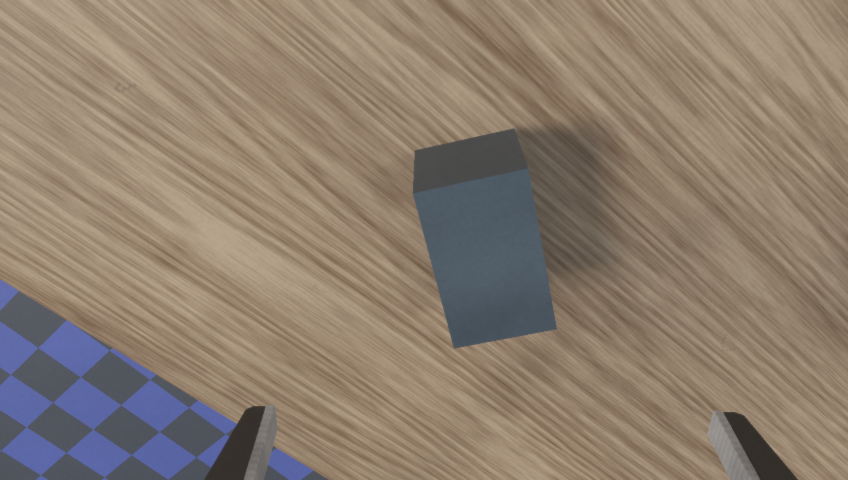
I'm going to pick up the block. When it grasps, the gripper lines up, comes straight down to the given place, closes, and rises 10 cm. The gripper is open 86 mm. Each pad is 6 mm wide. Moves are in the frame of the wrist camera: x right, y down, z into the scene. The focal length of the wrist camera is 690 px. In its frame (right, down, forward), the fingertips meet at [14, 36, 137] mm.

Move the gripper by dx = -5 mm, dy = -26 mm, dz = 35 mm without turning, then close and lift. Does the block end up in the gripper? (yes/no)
yes

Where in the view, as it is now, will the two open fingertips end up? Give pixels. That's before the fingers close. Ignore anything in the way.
[288, 275] and [632, 280]

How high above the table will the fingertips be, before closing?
9 mm

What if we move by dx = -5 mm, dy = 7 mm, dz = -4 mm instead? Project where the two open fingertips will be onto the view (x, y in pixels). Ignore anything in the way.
[244, 456] and [689, 461]

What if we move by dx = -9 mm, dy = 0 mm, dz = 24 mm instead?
[258, 389] and [627, 394]

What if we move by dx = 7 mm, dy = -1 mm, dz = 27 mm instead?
[331, 383] and [692, 387]

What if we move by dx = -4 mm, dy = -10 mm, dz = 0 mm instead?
[255, 367] and [687, 372]
